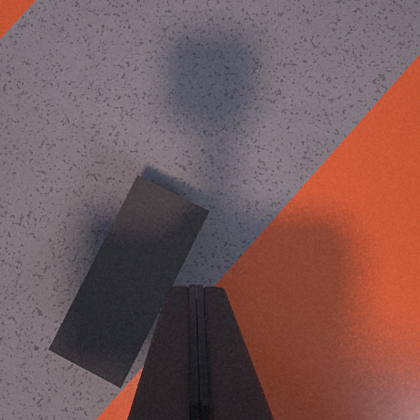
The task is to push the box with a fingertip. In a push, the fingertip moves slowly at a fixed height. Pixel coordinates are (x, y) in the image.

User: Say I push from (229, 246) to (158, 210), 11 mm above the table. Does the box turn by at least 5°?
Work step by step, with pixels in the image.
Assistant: In the image, it goes mostly left.
The center of mass is at (134, 275).
The push's line passes above the center of mass.
Pushing left, above the center of mass, turns it counterclockwise.
Answer: Yes
